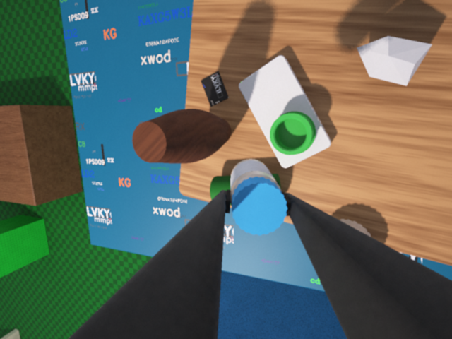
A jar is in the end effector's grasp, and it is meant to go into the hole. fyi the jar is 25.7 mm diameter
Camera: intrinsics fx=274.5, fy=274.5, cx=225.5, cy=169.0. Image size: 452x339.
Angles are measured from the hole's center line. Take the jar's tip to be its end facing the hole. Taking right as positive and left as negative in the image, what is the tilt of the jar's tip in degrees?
-21°
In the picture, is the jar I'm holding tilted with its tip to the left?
Yes
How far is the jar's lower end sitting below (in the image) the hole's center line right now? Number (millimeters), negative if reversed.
22.1
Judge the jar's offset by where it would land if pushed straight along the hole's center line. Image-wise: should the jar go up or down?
Up
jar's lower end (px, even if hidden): [250, 177]
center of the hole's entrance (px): [290, 134]
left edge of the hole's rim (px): [274, 134]
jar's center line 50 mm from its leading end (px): [256, 201]
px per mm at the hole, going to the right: 1.1
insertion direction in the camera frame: [0.37, -0.19, 0.91]
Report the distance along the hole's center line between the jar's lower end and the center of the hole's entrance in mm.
Hard to tell when looking along the axis: about 87 to 114 mm. A look from the side would settle it.
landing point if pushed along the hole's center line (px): [278, 157]
